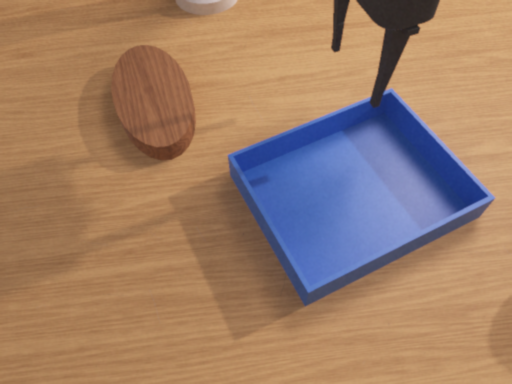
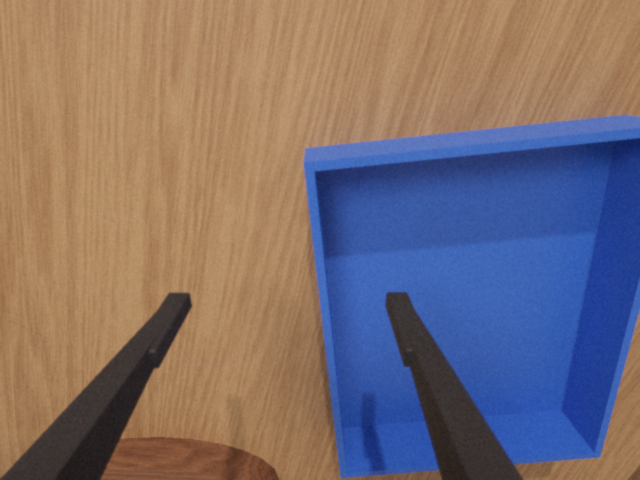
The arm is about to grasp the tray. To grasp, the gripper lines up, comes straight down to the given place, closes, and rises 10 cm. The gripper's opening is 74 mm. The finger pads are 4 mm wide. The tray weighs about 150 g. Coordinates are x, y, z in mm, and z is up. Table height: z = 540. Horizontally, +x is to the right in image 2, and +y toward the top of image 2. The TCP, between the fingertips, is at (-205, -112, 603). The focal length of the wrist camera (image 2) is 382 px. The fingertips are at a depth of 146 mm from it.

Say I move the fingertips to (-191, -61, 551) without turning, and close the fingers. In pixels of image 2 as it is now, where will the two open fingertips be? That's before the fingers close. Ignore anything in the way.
(241, 143) and (403, 144)

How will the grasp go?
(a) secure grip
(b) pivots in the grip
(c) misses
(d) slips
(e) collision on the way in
e

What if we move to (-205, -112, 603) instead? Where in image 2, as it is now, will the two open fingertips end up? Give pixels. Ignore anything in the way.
(192, 299) and (386, 299)

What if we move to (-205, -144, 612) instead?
(196, 382) and (383, 381)
